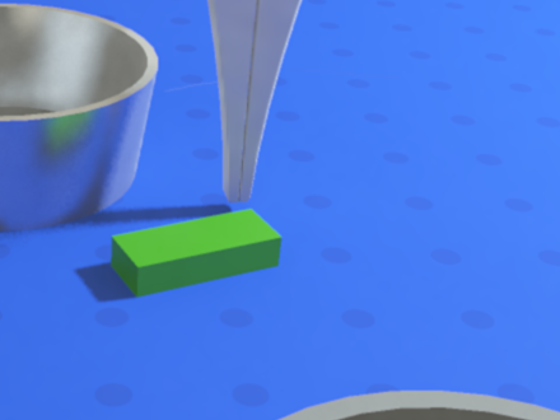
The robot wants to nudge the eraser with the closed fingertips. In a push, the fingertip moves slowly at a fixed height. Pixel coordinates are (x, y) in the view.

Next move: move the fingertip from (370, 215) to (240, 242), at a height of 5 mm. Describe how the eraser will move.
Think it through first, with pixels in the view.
In the view, it goes mostly left.
The center of mass is at (196, 251).
The push's line passes through the center of mass.
Pushing left, through the center of mass, slides it with almost no turn.
Answer: It slides along with almost no turn.
